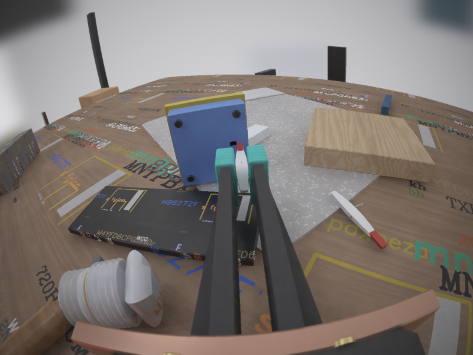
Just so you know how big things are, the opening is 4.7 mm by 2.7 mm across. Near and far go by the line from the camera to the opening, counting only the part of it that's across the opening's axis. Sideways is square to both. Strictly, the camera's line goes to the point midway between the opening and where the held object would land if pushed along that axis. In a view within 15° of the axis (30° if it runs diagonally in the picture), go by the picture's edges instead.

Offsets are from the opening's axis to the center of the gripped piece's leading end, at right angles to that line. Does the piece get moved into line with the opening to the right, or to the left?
left
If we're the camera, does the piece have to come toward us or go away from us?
toward us
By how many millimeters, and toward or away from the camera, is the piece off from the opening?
1.9 mm away from the camera.
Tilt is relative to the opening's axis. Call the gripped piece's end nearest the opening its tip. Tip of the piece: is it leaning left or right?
Right.
